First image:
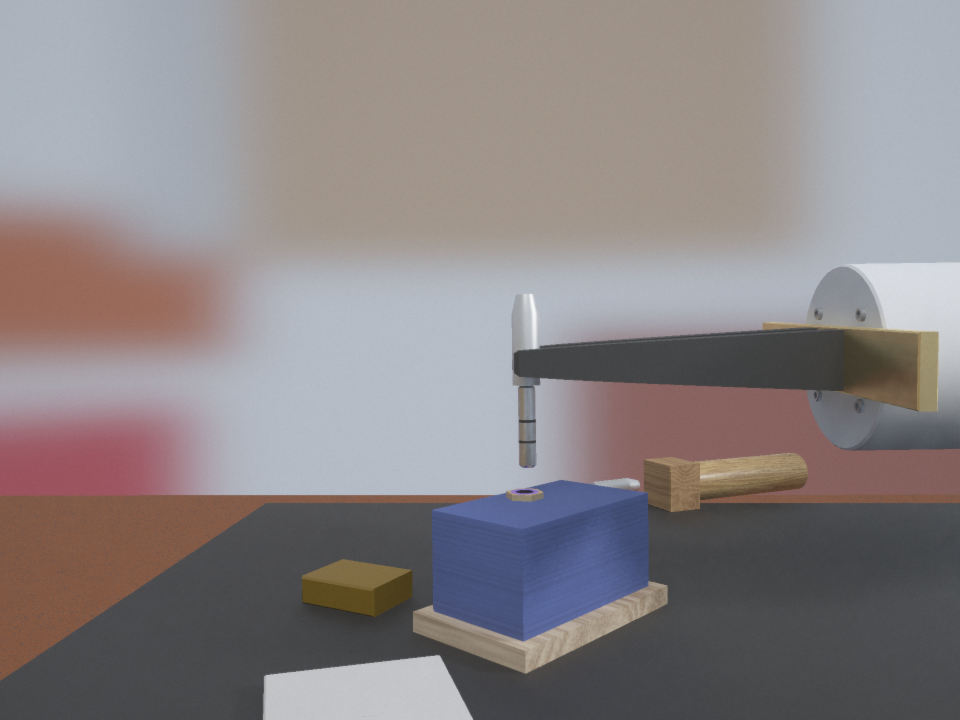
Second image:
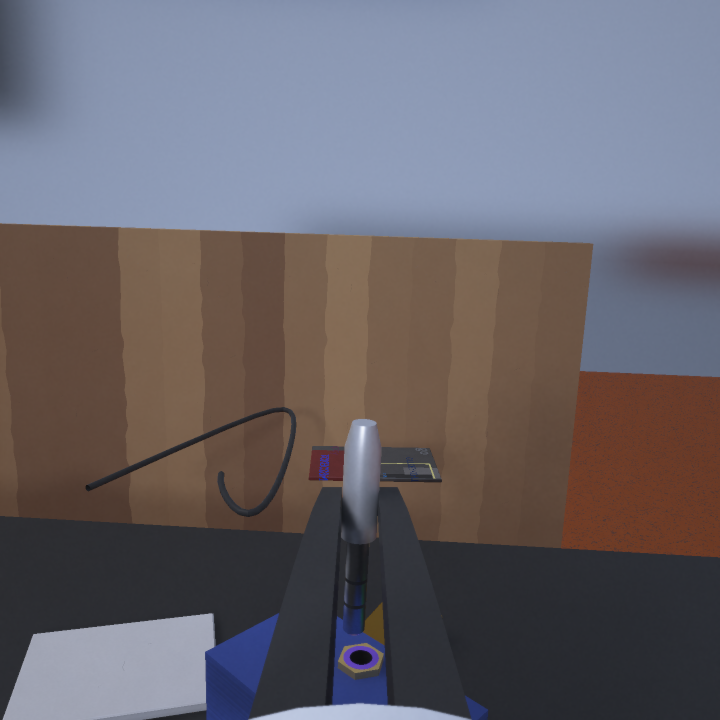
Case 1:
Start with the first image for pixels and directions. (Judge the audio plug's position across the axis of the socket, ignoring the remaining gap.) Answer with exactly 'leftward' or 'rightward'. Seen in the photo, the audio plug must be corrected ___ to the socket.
leftward

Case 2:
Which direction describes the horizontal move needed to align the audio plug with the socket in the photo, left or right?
Left

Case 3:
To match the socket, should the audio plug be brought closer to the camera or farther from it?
Farther

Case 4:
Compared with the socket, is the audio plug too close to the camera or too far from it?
Too close
